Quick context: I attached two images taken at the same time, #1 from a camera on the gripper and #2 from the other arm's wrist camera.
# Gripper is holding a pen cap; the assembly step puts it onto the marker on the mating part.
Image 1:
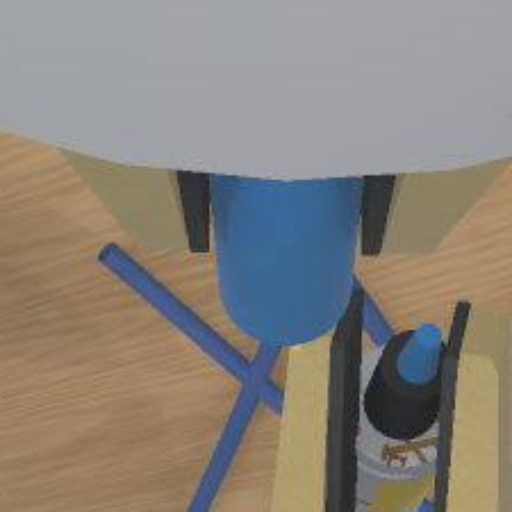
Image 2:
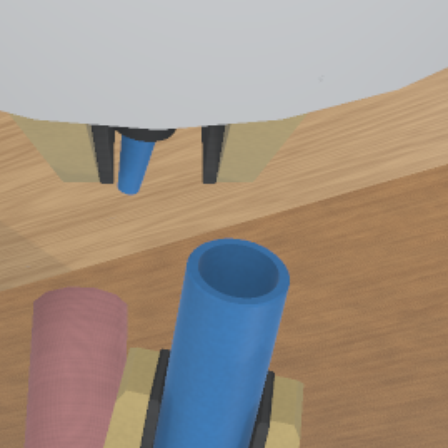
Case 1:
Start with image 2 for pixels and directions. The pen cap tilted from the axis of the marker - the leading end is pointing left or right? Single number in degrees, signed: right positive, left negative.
-3
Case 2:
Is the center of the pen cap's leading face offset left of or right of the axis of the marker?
right
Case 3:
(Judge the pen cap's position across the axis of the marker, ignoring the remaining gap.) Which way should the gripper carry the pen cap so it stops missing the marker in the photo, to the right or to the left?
It should carry it to the left.
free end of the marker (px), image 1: (429, 335)
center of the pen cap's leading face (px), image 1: (285, 283)
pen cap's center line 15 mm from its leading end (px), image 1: (285, 230)
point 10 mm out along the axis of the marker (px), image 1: (441, 304)
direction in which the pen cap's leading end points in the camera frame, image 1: [-0.01, 0.37, 0.93]
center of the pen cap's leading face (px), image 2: (238, 270)
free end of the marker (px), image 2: (128, 187)
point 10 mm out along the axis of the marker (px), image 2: (116, 246)
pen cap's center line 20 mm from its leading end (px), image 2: (215, 375)
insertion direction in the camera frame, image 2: [0.18, -0.77, -0.61]
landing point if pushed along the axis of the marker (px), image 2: (255, 210)
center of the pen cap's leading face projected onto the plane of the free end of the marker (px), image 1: (280, 317)
